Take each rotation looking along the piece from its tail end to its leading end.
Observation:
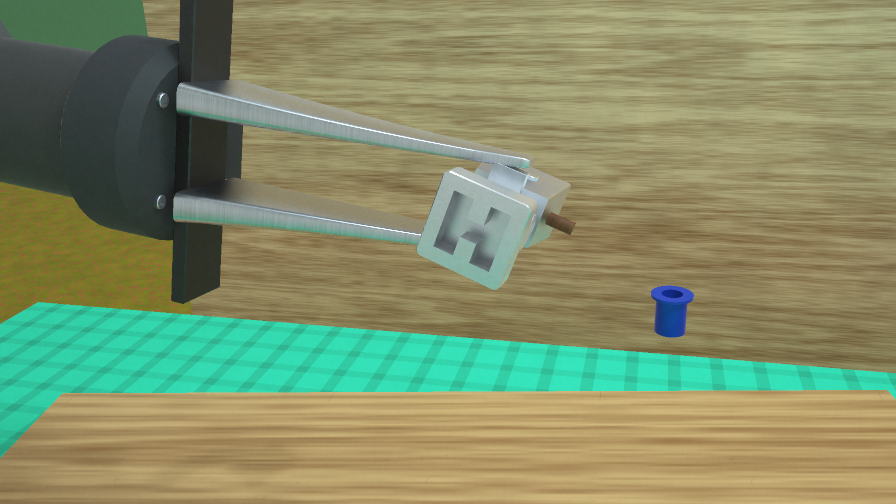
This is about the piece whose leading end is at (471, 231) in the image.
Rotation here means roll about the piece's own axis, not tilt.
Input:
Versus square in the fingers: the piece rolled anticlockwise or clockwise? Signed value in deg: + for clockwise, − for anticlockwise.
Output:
-14
